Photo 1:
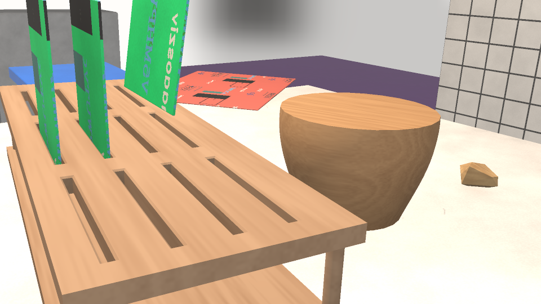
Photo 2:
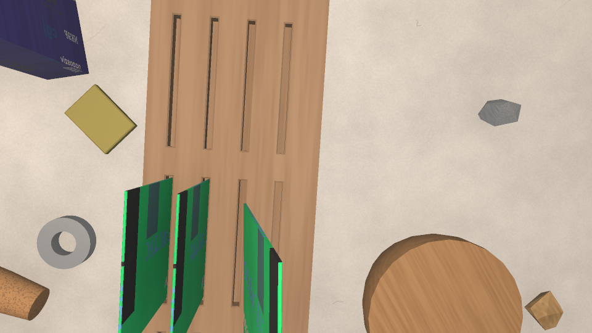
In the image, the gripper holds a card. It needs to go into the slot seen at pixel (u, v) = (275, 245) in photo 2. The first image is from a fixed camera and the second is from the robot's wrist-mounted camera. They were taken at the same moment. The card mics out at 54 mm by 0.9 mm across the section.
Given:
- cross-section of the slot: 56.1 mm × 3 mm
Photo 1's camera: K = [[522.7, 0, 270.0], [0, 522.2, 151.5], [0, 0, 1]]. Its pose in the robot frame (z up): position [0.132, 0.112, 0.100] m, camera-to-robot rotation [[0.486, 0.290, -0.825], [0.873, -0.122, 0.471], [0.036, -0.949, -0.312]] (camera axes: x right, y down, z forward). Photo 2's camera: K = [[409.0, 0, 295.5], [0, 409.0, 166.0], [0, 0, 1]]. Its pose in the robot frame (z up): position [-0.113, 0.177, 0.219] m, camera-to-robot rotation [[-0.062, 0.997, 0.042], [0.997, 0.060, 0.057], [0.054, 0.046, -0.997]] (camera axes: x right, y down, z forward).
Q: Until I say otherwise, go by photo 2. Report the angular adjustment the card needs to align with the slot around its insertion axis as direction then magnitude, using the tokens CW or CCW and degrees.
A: CW 3
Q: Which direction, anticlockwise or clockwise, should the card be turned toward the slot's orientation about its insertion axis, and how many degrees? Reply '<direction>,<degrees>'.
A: clockwise,3
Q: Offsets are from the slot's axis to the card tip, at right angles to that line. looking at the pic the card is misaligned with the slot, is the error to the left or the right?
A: to the left
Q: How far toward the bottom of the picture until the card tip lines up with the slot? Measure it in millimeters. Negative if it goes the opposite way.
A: -6.0
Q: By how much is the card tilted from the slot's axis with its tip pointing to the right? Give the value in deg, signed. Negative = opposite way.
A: -9
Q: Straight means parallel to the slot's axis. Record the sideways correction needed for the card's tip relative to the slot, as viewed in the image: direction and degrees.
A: Right, 9°
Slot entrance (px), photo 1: [171, 127]
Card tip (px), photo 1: [146, 99]
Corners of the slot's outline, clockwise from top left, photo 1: [148, 112], [154, 112], [200, 146], [193, 147]
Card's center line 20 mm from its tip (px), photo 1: [152, 47]
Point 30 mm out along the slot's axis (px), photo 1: [170, 55]
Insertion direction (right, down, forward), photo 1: [-0.04, 0.95, 0.31]
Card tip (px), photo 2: [244, 269]
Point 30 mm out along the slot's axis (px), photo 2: [275, 265]
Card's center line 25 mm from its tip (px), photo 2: [250, 290]
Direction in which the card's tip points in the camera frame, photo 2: [-0.20, -0.05, 0.98]
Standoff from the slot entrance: 14.2 mm
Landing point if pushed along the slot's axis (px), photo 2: [246, 259]
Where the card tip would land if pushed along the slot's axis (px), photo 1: [148, 135]
